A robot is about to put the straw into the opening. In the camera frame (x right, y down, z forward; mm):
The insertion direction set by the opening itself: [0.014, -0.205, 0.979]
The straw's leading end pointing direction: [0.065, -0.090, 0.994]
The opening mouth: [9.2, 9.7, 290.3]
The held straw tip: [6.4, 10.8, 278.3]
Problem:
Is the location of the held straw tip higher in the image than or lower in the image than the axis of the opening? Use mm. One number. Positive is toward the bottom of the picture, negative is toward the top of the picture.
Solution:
-1
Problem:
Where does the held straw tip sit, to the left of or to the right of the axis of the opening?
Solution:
left
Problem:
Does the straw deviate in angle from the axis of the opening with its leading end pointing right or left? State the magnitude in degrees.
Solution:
right, 3°
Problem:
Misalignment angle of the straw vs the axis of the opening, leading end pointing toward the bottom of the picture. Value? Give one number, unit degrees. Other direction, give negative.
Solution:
7
